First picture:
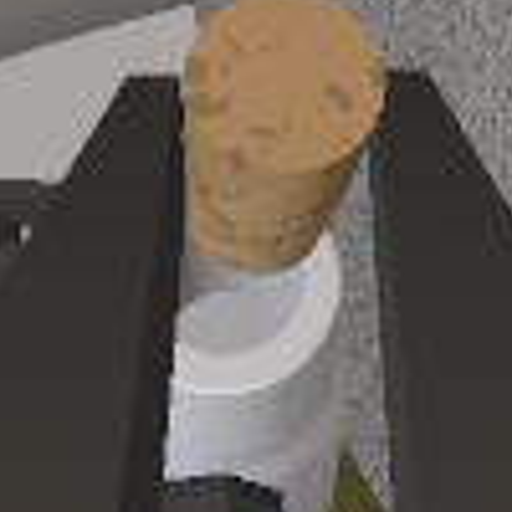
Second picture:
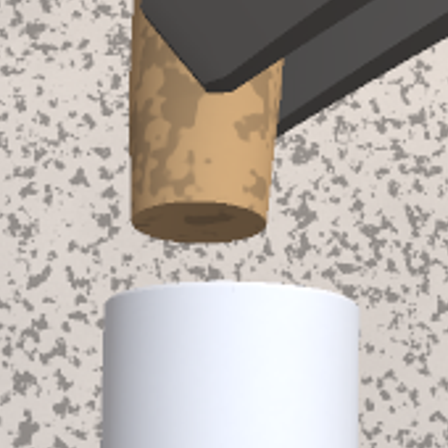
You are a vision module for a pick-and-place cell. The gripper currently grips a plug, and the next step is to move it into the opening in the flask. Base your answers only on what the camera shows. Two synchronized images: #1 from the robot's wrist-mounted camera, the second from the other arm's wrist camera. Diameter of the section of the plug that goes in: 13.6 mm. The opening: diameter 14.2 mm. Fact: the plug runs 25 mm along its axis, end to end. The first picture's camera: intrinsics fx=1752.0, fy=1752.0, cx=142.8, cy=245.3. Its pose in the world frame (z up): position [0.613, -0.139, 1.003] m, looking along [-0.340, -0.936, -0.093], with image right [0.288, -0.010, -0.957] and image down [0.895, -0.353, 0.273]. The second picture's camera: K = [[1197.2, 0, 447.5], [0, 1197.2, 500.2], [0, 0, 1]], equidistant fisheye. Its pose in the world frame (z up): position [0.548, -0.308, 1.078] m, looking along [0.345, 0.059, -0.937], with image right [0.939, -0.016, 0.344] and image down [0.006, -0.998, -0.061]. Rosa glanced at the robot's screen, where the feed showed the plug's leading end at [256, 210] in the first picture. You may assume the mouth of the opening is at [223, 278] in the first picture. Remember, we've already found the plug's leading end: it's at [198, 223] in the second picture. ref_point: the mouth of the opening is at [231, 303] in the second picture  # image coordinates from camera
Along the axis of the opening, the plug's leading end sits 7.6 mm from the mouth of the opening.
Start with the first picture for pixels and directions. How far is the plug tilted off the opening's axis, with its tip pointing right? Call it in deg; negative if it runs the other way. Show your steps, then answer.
Tip at [256, 210]
20 mm back along its center line: [278, 111]
If it were straight, that would be at [254, 115]
The difference has a component of 23.6 px right
At about 13.46 px/mm, that's 23.6 / 13.46 = 1.8 mm
Its rear end leans asin(1.8 / 20) = 5° that way, so its tip points left
So: -5
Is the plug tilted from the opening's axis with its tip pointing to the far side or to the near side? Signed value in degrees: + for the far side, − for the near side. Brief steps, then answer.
Tip at [256, 210]
20 mm back along its center line: [278, 111]
If it were straight, that would be at [254, 115]
The difference has a component of 3.0 px to the far side
At about 12.3 px/mm, that's 3.0 / 12.3 = 0.2 mm
Its rear end leans asin(0.2 / 20) = 1° that way, so its tip points to the near side
So: -1
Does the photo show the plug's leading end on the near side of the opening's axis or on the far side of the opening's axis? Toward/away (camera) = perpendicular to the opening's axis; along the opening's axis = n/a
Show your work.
The first picture: tip at [256, 210], opening at [223, 278]
The second picture: tip at [198, 223], opening at [231, 303]
Let g be the gap along the axis, d the offset away from the first picture's camera, and s the offset to the right in the first picture
s ≈ 3.2 mm
In the first picture it looks 5.5 mm out along the axis: 0.32 g + 0.95 d - 0.03 s = 5.5
In the second picture it looks 6.9 mm out along the axis: 0.99 g - 0.02 d - 0.16 s = 6.9
Solving: g = 7.6 mm, d = 3.3 mm
So: far side
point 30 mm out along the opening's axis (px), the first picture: [212, 146]
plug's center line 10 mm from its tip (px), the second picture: [203, 117]
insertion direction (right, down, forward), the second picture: [-0.01, 1.00, 0.00]
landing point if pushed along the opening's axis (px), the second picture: [196, 309]
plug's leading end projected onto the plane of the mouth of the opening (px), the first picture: [257, 240]
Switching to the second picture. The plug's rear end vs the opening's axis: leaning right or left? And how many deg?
0°
